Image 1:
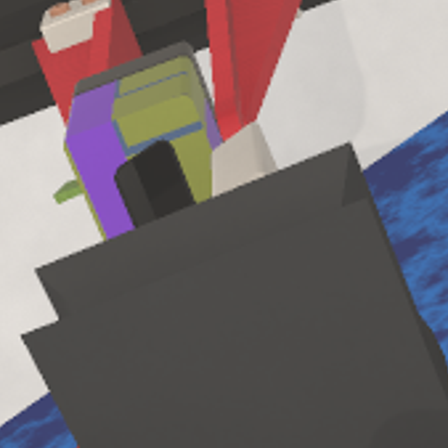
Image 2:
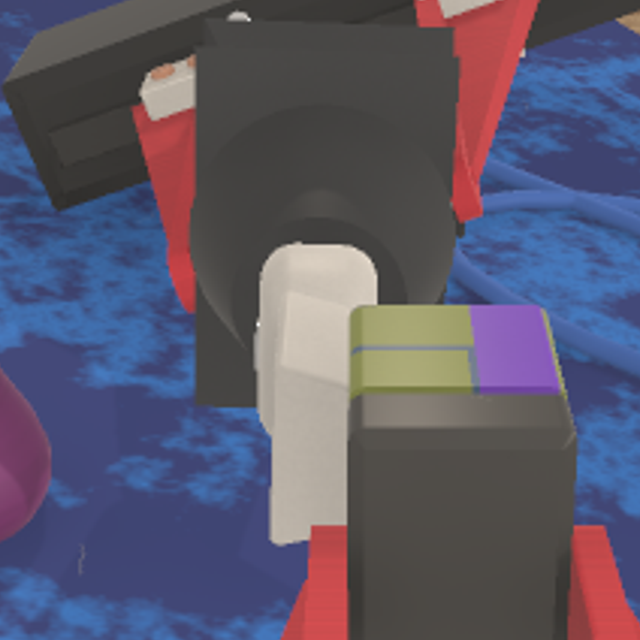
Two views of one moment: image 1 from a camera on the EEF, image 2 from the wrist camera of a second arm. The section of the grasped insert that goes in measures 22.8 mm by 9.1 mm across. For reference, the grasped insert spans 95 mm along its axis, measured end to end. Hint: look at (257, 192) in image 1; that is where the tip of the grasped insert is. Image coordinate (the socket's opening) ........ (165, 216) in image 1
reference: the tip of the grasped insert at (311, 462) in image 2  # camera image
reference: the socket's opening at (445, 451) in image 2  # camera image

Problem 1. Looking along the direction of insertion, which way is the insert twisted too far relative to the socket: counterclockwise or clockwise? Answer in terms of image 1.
counterclockwise
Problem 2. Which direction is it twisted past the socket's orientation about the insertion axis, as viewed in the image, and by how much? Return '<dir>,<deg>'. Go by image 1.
counterclockwise,2.2
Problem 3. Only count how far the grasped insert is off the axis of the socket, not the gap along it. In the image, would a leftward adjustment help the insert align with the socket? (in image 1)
Yes
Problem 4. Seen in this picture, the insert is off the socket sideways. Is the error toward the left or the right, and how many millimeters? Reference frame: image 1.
Toward the right, 15 mm
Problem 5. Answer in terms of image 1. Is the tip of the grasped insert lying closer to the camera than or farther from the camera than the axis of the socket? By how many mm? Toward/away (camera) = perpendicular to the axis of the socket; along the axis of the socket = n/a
Closer, 3 mm
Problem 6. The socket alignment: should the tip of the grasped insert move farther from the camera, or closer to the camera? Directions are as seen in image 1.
Farther
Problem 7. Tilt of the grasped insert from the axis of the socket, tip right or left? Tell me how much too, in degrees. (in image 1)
0.0°
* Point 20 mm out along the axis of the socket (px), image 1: (164, 264)
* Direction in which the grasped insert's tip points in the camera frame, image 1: [-0.01, -0.46, 0.89]
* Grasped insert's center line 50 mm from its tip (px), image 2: (318, 303)
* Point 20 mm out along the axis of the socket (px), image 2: (438, 381)
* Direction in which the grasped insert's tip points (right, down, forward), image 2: [0.00, 0.43, -0.90]
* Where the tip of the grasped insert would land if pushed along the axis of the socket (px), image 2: (311, 462)
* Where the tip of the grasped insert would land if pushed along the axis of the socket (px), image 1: (257, 192)
